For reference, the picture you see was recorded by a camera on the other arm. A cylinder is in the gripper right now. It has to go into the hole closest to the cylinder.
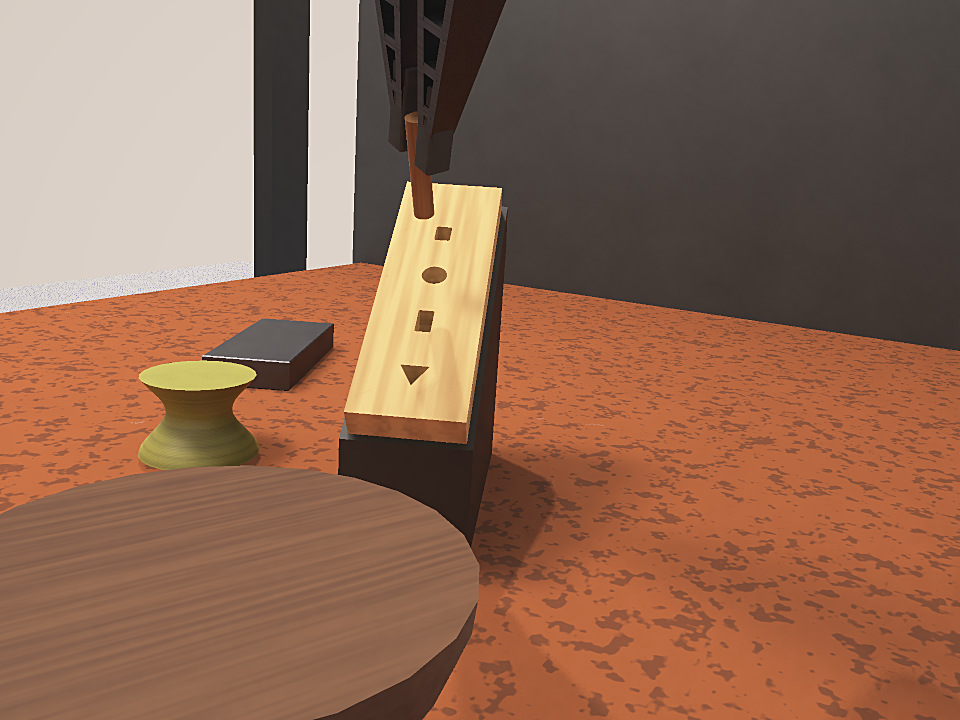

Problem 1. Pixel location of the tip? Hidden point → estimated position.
(424, 213)

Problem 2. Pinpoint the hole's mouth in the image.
(434, 275)

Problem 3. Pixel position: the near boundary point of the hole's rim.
(434, 283)

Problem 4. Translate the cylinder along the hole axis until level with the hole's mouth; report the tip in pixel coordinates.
(427, 268)

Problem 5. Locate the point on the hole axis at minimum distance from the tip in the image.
(431, 220)

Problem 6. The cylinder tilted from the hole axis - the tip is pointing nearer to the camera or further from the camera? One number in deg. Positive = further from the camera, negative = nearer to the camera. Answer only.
-3

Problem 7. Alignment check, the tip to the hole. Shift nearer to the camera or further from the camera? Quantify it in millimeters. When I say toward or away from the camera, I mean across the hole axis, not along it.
nearer, 4 mm

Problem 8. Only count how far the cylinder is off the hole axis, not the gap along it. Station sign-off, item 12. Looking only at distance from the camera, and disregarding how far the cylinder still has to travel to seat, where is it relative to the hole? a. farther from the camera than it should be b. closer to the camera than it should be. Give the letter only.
a

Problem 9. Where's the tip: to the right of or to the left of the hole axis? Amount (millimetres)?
left, 2 mm

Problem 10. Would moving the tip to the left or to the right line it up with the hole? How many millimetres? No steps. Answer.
right, 2 mm
